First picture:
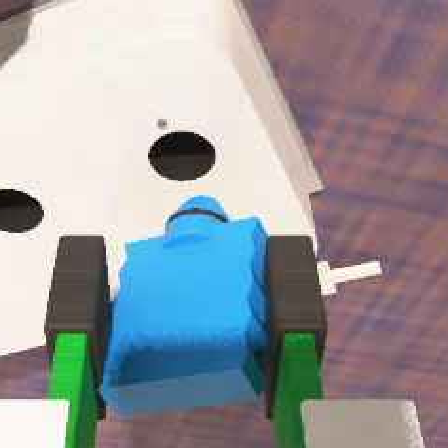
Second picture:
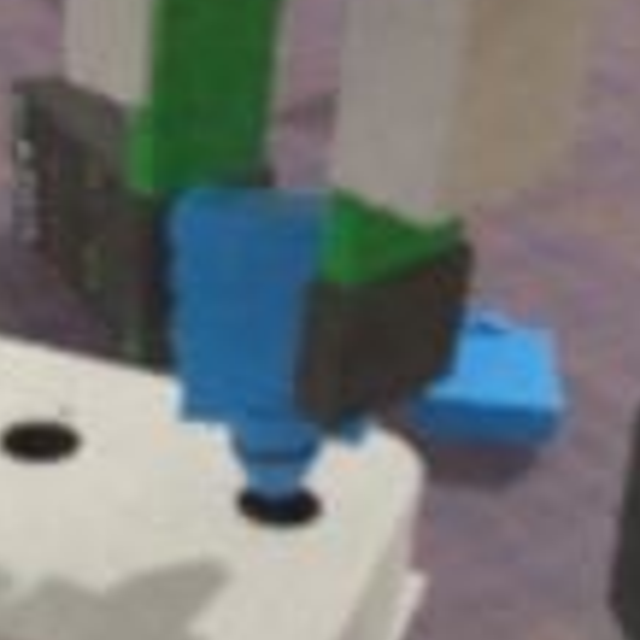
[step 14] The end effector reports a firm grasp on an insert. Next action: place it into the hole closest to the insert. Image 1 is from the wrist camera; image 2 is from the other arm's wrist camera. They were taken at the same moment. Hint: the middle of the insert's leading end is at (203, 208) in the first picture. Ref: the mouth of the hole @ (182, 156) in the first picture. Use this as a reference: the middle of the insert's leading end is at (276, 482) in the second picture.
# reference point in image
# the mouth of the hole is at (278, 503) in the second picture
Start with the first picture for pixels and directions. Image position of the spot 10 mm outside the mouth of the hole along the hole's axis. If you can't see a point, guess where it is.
(181, 193)
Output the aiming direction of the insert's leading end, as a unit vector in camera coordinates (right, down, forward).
[0.12, -0.65, 0.75]
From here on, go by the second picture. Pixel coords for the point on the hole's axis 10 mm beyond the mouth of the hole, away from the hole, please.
(284, 444)
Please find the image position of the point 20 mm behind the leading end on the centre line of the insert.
(275, 346)
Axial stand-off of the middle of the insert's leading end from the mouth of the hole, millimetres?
8 mm
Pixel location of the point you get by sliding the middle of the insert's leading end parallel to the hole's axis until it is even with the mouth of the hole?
(271, 531)
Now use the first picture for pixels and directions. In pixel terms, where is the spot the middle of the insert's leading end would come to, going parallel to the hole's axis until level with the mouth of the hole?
(202, 178)
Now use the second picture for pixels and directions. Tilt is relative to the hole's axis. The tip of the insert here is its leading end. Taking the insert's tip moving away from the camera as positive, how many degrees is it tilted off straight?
-5°
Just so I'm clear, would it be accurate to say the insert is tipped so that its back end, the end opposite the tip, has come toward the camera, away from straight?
No
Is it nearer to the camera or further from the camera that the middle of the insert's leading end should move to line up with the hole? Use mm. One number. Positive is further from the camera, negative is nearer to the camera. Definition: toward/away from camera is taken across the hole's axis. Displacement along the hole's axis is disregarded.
7
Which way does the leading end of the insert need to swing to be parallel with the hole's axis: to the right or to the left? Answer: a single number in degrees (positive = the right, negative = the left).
-5
